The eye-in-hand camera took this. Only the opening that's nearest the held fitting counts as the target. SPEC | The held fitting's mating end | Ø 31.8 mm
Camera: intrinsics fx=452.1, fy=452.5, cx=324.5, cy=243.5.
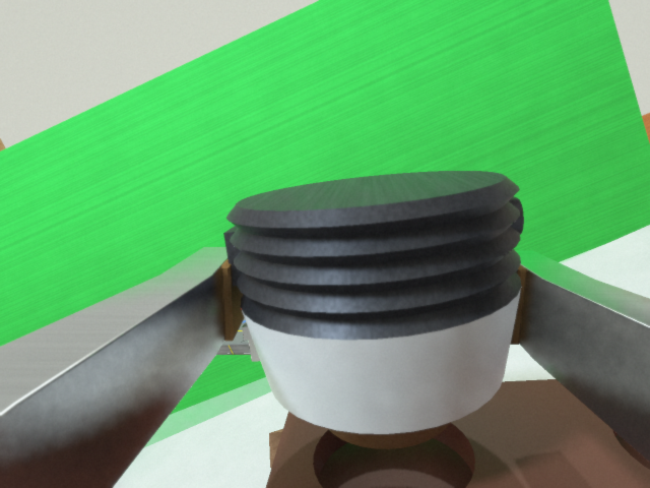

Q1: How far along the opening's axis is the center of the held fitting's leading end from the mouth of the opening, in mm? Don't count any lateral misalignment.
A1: 8.9 mm
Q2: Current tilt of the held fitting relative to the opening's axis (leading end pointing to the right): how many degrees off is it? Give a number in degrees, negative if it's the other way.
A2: 0
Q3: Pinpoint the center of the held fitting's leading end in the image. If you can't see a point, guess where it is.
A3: (386, 405)
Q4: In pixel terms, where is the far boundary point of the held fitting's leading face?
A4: (383, 372)
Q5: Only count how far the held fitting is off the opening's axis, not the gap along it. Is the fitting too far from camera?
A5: Yes
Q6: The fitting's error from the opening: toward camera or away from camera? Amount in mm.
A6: Away from camera, 4.7 mm.
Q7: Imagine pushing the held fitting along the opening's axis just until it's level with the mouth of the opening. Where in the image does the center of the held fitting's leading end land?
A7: (389, 439)
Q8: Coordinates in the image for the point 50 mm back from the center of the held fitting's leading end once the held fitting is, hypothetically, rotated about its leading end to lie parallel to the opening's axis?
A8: (366, 188)
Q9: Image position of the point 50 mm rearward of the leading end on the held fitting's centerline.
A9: (366, 188)
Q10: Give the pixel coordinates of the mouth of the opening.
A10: (391, 452)
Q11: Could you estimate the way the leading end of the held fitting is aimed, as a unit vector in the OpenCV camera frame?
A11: [0.11, 0.97, 0.22]
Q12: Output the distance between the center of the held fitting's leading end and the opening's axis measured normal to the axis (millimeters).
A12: 4.7 mm
